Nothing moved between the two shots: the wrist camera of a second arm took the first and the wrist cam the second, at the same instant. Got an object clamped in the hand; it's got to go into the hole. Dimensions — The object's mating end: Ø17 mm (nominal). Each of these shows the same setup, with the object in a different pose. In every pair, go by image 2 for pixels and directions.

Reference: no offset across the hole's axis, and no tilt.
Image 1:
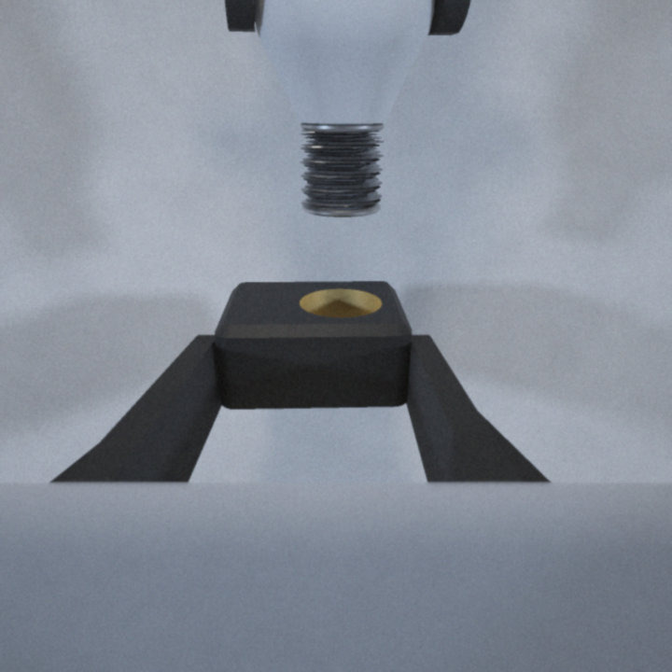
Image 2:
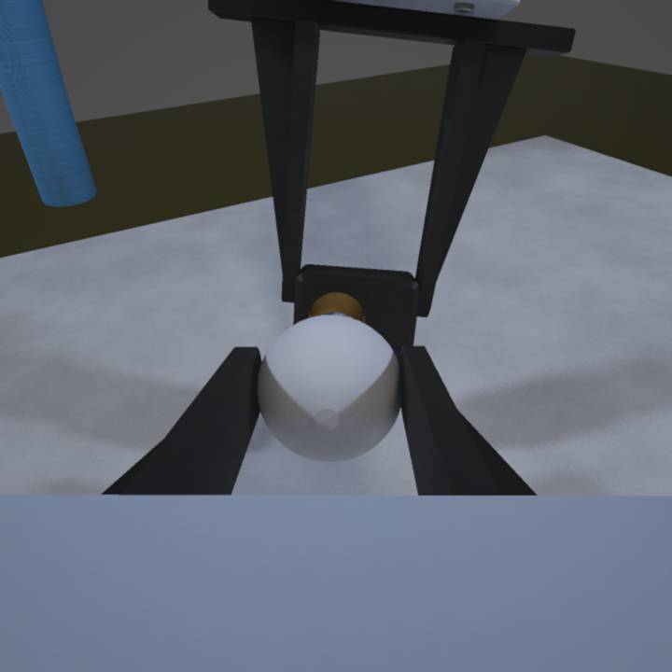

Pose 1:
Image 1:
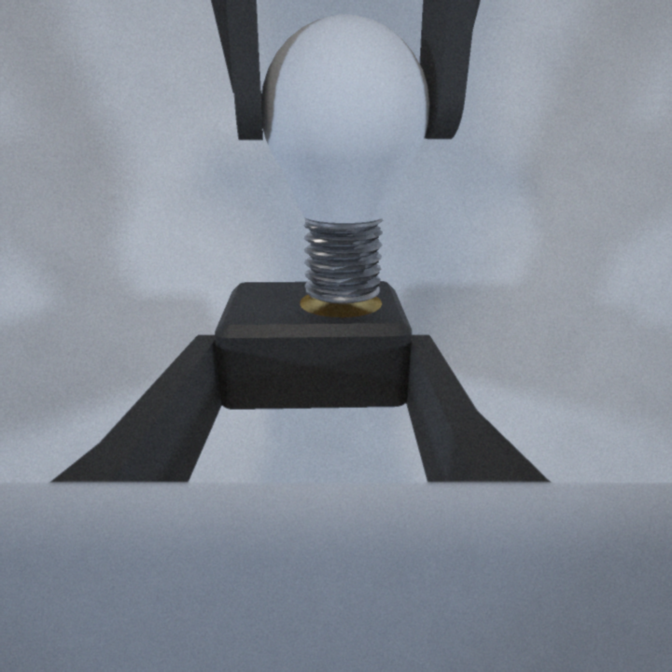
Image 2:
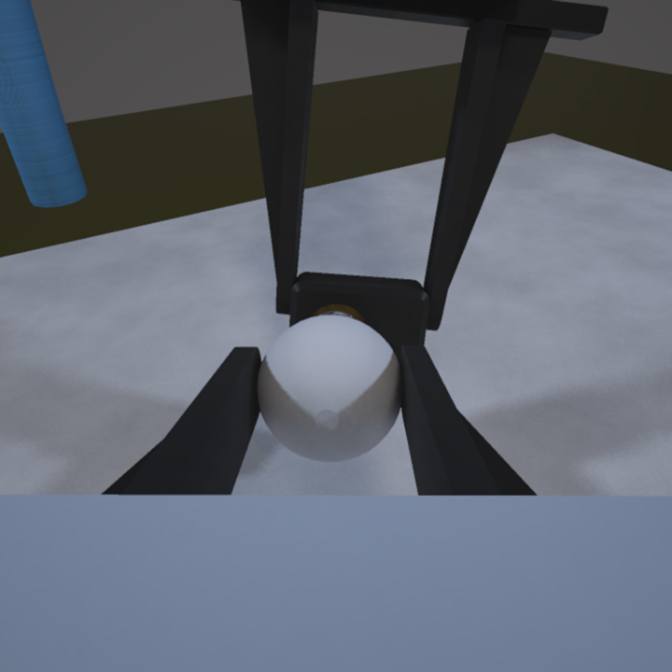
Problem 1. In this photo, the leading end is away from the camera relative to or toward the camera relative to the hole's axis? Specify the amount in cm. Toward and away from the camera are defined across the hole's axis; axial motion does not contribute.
away, 0.03 cm
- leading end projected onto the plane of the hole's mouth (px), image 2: (335, 335)

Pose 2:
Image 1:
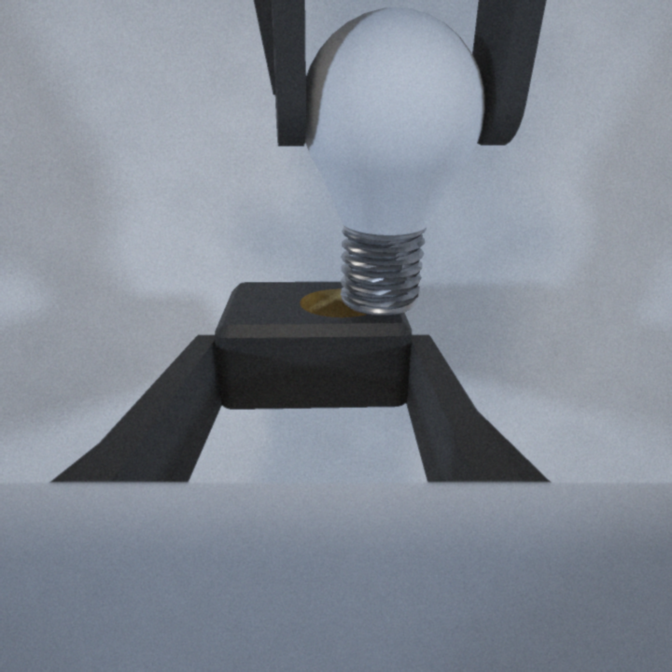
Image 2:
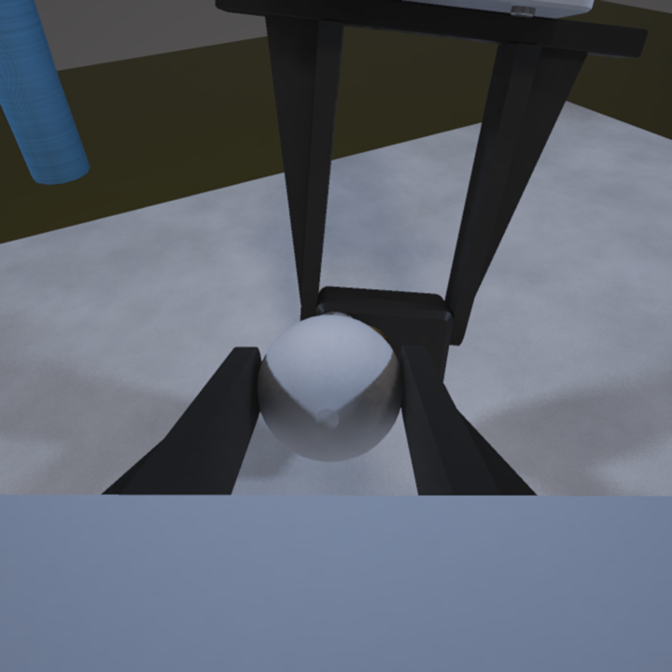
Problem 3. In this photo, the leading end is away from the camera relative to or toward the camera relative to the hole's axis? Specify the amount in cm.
toward, 0.57 cm
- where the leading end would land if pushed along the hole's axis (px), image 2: (335, 335)

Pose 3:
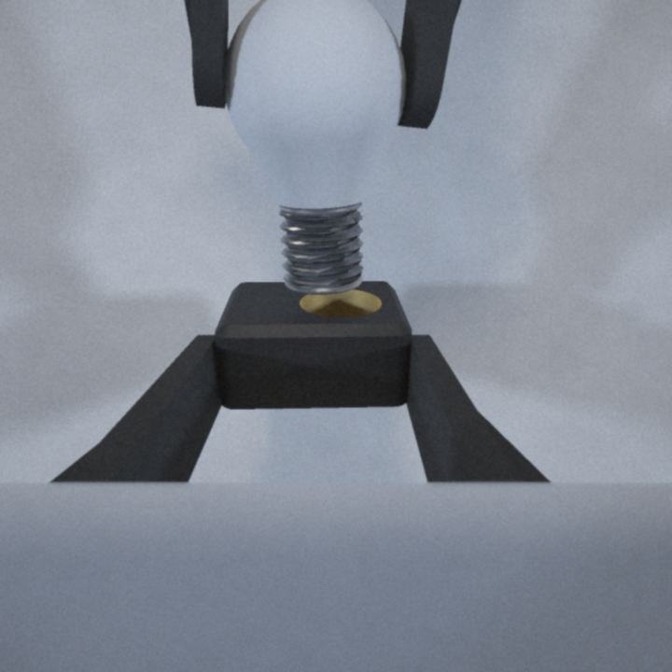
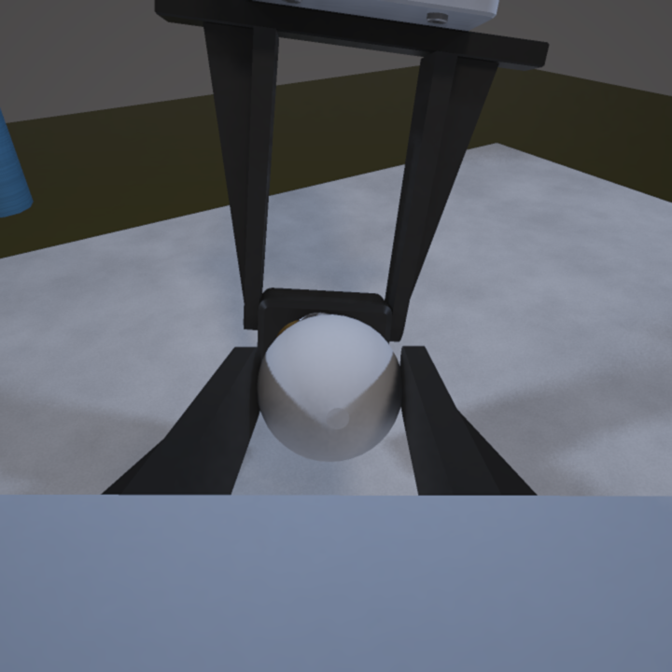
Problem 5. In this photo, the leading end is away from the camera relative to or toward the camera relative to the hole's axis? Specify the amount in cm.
toward, 0.46 cm
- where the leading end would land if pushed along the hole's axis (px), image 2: (317, 333)
